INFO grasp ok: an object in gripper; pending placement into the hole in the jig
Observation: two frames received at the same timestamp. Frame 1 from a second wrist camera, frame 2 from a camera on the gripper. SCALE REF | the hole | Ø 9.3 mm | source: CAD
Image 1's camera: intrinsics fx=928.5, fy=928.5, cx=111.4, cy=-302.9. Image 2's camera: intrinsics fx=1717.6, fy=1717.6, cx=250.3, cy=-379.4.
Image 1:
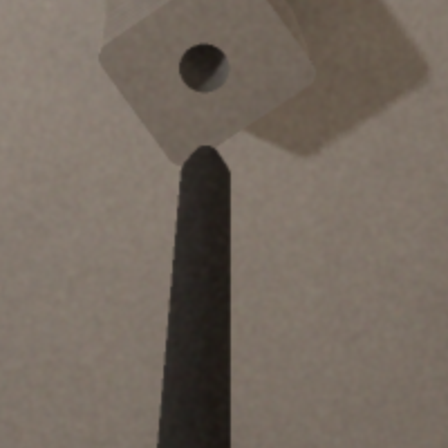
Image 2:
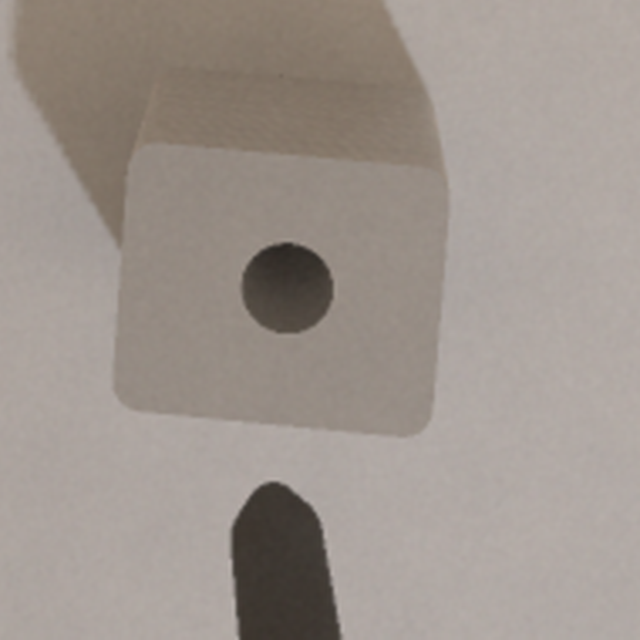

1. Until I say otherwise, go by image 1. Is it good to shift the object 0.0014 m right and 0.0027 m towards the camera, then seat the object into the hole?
No. That move goes the wrong way. Tilt the object's back end 5° right and 3° towards the camera, pivoting on its tip. Shift the object 0.0014 m right and 0.0027 m away from the camera. Then slide it straight in.
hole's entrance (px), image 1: x=204, y=68
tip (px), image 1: x=206, y=157
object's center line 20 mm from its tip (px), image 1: x=202, y=255
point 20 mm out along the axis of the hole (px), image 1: x=211, y=125
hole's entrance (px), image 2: x=287, y=288
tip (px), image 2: x=272, y=506
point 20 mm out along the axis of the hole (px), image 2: x=281, y=386
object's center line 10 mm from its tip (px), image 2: x=282, y=581
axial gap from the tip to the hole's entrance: 0.0336 m
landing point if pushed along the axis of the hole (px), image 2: x=284, y=317
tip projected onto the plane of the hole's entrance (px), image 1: x=195, y=55
